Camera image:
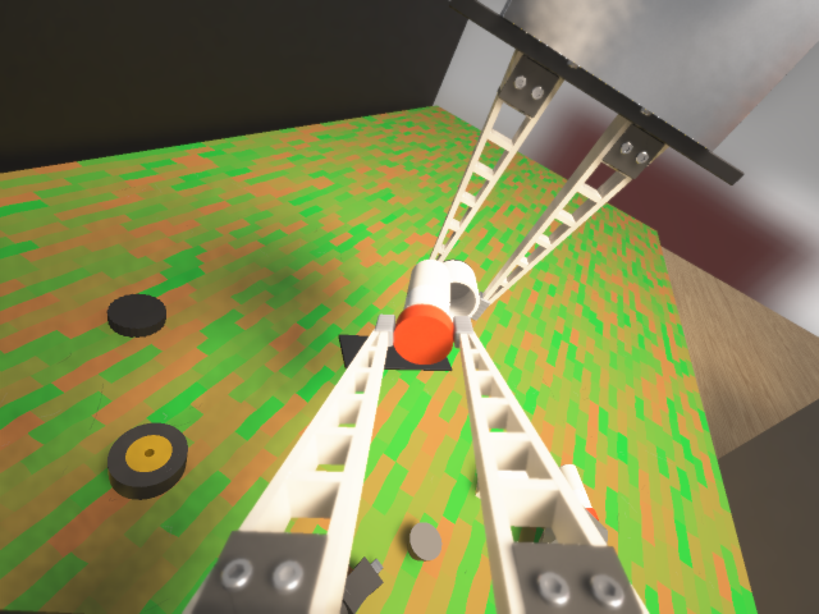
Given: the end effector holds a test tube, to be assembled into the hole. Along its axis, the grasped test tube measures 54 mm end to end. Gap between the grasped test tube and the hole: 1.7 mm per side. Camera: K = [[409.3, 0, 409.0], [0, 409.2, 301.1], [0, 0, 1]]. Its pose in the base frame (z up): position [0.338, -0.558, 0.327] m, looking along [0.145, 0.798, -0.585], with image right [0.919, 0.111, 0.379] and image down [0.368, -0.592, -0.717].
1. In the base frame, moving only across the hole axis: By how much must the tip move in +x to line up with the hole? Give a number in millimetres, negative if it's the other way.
19.2

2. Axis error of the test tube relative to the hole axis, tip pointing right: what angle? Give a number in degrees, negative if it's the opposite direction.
3

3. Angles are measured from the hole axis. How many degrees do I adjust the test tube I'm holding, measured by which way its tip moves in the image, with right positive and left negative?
-3°

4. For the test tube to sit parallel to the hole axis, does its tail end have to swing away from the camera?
No

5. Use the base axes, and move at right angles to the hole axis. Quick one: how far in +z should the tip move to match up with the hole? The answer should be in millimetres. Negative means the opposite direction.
-11.3

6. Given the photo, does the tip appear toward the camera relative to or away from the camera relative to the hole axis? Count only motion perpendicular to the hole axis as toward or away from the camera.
Toward

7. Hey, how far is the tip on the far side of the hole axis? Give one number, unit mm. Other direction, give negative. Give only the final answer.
-18.9

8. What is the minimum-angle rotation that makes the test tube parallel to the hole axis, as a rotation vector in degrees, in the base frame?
[-4, 0, 1]

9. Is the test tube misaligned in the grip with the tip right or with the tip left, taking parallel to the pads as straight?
Right

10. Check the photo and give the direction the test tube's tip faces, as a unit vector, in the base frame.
[0.02, 1.00, -0.09]

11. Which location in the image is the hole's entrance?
[454, 301]

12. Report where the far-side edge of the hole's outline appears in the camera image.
[454, 319]

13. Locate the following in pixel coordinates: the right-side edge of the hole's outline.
[475, 300]

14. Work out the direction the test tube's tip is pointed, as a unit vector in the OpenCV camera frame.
[0.10, -0.52, 0.85]

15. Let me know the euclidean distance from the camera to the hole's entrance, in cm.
22.1 cm

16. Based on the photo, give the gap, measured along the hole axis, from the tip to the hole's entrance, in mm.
7.7 mm

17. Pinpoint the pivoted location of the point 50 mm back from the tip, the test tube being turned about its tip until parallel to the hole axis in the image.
[429, 330]

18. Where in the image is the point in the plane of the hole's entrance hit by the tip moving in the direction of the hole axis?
[430, 270]
